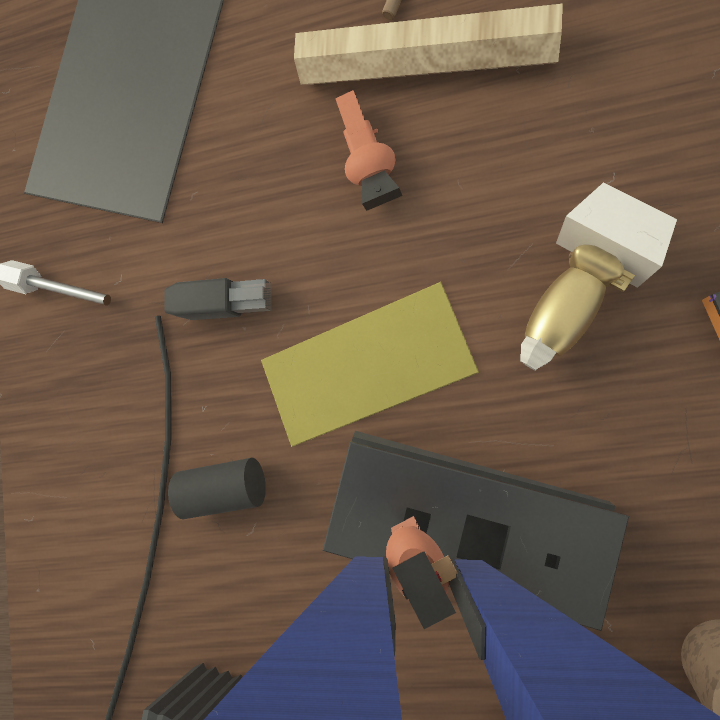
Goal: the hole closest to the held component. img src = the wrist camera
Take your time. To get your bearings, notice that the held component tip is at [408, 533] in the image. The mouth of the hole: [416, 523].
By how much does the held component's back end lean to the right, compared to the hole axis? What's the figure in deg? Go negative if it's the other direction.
5

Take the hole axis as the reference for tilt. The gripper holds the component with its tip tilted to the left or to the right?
The tip is tilted to the left.

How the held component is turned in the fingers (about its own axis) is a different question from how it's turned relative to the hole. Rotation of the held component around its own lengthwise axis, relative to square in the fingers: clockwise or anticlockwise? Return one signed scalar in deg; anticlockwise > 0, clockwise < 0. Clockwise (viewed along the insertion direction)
29

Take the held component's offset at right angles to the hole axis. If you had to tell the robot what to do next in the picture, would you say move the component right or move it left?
I'd say move it right.

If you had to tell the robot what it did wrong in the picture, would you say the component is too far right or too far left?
I'd say it's too far left.

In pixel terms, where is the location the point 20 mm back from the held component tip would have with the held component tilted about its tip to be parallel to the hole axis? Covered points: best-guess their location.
[408, 551]

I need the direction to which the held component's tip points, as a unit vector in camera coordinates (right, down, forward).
[0.02, 0.02, 1.00]

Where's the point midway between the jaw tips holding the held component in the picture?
[417, 569]

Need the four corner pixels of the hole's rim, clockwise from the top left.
[406, 507], [432, 514], [425, 539], [400, 532]

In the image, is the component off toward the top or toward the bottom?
Bottom

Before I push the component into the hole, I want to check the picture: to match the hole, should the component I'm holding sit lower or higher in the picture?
higher

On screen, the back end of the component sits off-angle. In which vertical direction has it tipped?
Down

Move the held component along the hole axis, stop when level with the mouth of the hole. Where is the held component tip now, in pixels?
[408, 525]

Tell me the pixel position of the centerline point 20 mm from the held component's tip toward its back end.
[414, 554]

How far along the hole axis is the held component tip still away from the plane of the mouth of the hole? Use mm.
Can't tell exactly from nearly end-on: roughly 2 to 22 mm. A look from the side would settle it.

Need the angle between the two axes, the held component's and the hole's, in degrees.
5
